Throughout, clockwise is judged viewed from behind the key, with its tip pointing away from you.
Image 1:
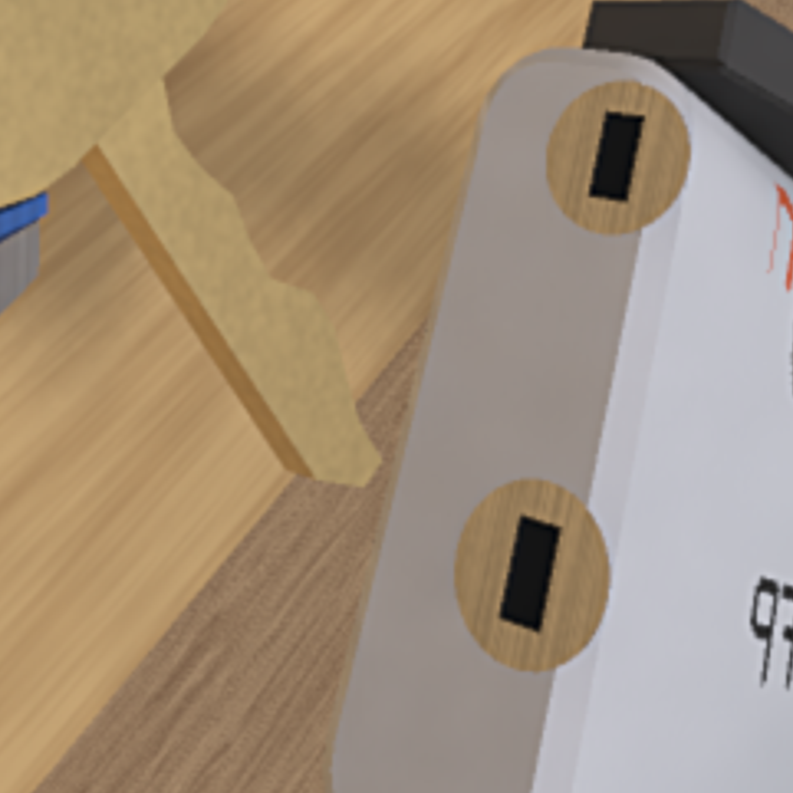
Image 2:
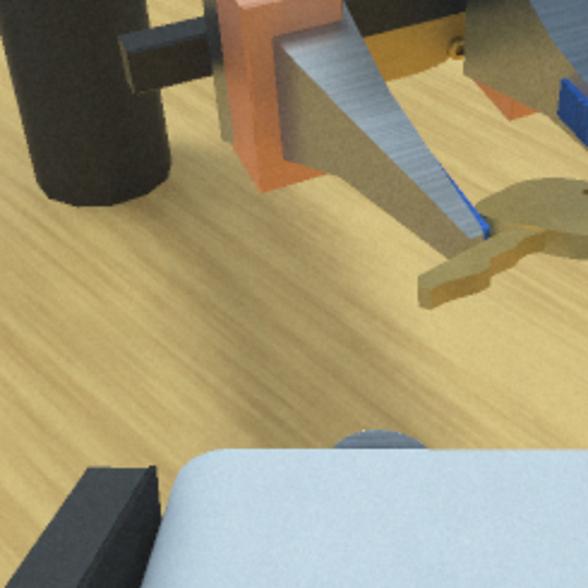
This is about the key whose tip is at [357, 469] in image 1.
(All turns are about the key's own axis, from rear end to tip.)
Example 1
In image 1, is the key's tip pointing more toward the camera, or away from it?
away

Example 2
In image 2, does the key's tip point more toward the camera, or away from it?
toward

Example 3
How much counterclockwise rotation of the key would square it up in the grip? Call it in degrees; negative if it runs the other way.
-17.5
